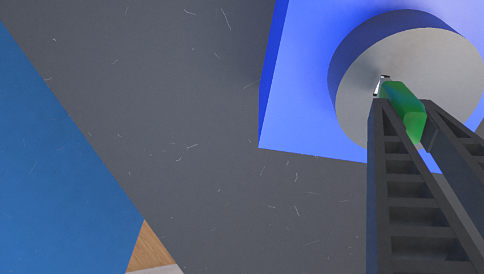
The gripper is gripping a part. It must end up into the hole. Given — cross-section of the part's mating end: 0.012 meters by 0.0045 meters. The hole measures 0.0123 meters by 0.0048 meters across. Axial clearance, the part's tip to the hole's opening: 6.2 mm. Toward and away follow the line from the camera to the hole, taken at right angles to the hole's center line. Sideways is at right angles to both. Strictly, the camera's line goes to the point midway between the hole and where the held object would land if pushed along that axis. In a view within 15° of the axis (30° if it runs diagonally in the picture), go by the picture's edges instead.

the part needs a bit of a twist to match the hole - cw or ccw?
cw

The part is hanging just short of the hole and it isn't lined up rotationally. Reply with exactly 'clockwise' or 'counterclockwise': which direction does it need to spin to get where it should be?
clockwise

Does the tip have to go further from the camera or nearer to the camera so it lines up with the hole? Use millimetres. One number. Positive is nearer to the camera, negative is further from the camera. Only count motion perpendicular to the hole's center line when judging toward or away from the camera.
-2.0

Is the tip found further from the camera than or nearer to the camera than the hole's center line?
Nearer

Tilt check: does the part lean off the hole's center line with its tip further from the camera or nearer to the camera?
Further

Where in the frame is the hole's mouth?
[381, 86]

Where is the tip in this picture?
[382, 89]

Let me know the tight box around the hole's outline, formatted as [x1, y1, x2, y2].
[372, 74, 390, 97]

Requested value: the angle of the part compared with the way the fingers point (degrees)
8

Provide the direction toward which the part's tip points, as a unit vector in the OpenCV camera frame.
[0.09, -0.47, 0.88]

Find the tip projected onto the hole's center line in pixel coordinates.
[384, 91]

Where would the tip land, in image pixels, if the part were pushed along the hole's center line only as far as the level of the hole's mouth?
[379, 83]
